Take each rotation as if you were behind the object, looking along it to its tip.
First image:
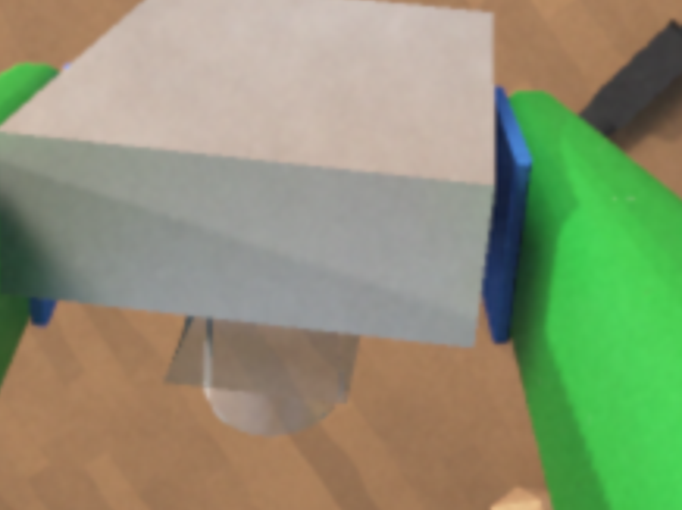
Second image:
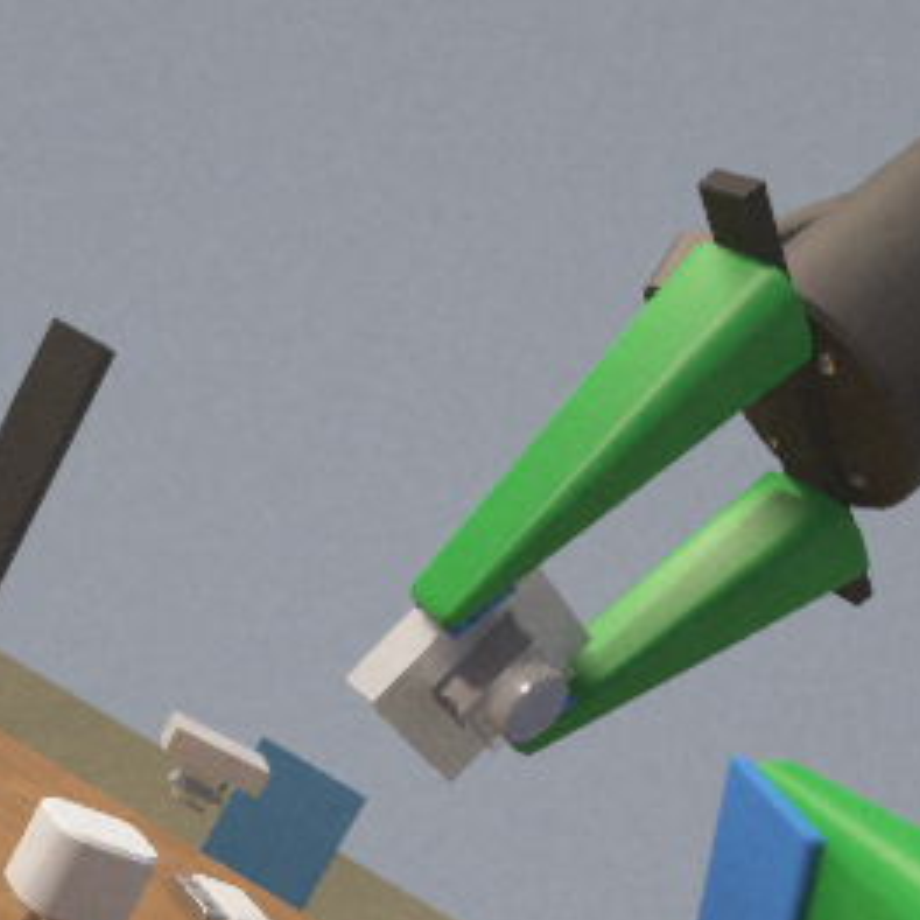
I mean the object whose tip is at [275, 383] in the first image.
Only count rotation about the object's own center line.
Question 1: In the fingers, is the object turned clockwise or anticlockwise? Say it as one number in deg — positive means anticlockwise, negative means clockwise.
-7
